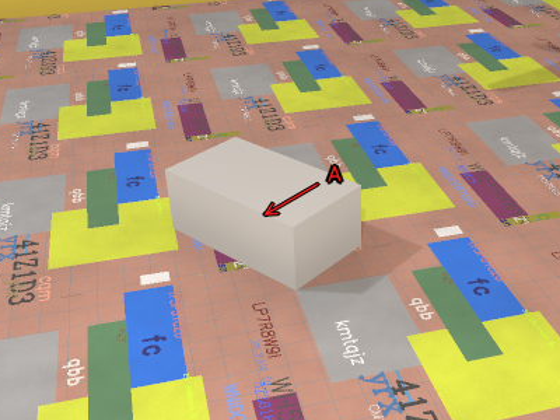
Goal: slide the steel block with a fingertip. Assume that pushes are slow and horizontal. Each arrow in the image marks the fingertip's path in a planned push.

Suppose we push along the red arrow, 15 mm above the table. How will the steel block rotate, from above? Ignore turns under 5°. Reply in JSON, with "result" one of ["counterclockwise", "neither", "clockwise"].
{"result": "neither"}
